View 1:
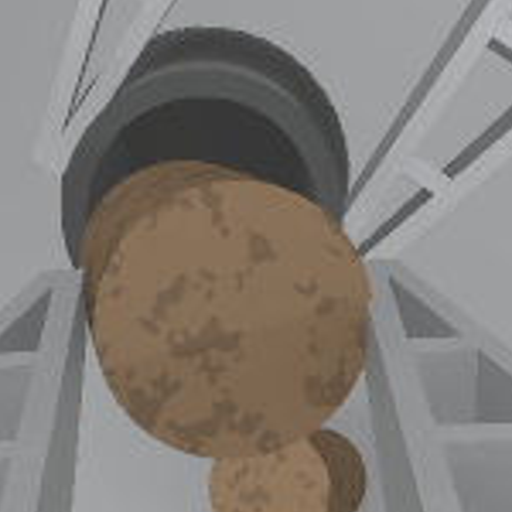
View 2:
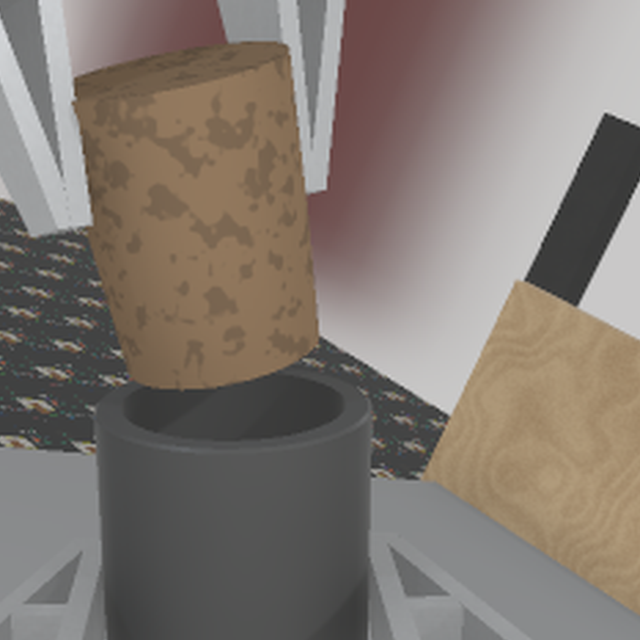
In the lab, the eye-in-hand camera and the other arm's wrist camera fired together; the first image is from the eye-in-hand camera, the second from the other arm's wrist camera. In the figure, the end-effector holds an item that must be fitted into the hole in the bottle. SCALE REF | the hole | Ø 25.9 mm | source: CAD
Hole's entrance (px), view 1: (202, 211)
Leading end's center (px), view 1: (182, 263)
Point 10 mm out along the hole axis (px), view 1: (201, 221)
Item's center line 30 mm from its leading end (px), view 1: (230, 316)
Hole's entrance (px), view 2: (233, 403)
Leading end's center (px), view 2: (223, 350)
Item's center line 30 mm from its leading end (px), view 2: (173, 91)
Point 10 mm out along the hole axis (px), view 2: (231, 318)
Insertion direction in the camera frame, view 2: [0.02, 0.93, 0.37]
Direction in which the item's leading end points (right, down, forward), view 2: [0.18, 0.89, 0.42]
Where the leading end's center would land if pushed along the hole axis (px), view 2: (224, 389)
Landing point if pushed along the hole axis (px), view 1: (183, 257)
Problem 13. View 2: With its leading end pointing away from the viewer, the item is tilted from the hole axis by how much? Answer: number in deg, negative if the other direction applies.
+4
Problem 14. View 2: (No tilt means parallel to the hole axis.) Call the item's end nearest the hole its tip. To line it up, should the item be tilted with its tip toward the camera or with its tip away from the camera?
Tilt it 4° with its tip toward the camera.
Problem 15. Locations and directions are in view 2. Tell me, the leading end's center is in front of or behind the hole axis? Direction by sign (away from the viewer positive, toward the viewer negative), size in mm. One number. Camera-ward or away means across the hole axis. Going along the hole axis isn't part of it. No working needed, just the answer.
+6
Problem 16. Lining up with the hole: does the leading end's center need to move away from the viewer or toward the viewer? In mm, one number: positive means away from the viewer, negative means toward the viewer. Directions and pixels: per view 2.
-6
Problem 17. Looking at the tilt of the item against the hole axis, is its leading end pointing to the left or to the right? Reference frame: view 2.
Right
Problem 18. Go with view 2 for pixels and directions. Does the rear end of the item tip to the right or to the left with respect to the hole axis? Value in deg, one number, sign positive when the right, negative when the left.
-9
